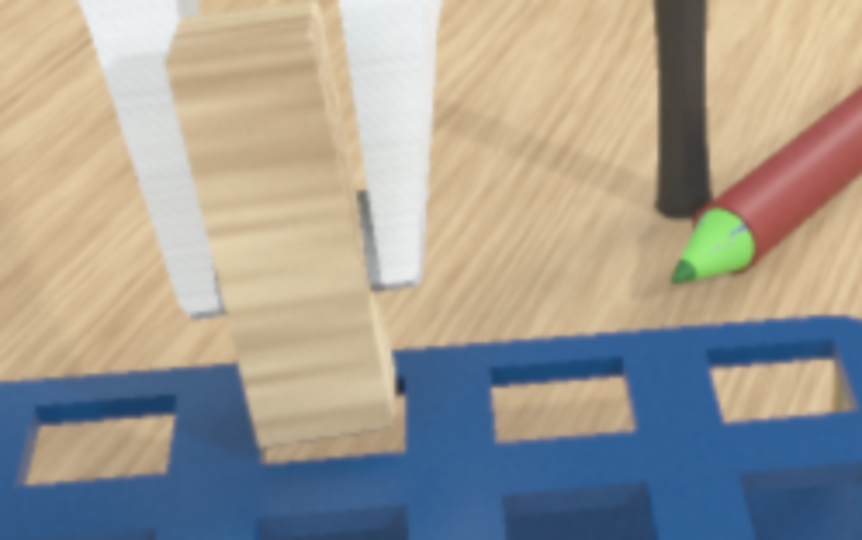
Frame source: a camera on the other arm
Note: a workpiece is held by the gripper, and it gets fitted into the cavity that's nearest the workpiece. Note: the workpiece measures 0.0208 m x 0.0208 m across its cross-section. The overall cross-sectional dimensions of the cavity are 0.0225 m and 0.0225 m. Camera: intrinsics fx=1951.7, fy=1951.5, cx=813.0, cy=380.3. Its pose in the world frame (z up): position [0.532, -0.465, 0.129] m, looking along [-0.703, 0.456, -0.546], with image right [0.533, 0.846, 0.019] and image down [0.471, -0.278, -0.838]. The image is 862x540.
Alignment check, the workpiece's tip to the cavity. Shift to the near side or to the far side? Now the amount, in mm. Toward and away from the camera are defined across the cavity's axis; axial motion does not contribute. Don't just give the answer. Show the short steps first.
Bottom at (329, 410), cavity at (334, 417)
Gap along the axis ≈ 2.1 mm
Pushed straight in, it lands at (331, 420)
Its miss has a component of 2.8 px to the near side
Scale that way ≈ 3.38 px/mm
Offset = 2.8 / 3.38 = 0.8 mm
Answer: 0.8 mm to the far side

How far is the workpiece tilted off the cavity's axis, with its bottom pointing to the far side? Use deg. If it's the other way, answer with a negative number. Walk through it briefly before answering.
Bottom at (329, 410)
50 mm back along its center line: (263, 119)
If it were straight, that would be at (290, 130)
The difference has a component of 17.1 px to the far side
At about 2.87 px/mm, that's 17.1 / 2.87 = 6.0 mm
Its top leans asin(6.0 / 50) = 7° that way, so its bottom points to the near side
Answer: -7

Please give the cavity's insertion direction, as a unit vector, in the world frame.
[0.00, 0.00, -1.00]

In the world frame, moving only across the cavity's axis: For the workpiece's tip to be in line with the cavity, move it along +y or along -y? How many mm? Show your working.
Move right ≈ 0.6 mm, along [0.28, 0.96, 0.00]
Move to the far side ≈ 0.8 mm, along [-0.96, 0.28, 0.00]
y: 0.6 × 0.96 + 0.8 × 0.28 = 0.8 mm
Answer: 0.8 mm +y

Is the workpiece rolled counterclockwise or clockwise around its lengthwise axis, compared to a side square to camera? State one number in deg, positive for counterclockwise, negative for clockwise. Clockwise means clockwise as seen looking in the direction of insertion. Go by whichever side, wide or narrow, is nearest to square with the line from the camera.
-8

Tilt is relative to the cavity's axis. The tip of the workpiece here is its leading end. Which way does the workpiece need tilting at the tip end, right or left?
Left

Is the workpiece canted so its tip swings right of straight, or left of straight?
Right

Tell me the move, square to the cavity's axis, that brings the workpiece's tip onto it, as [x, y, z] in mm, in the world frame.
[-0.6, 0.8, 0.0]

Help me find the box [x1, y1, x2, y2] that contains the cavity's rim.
[260, 374, 405, 463]

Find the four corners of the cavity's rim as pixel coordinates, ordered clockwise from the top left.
(266, 386), (404, 374), (405, 450), (260, 463)

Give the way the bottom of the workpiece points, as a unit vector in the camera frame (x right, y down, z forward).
[0.08, 0.88, 0.46]
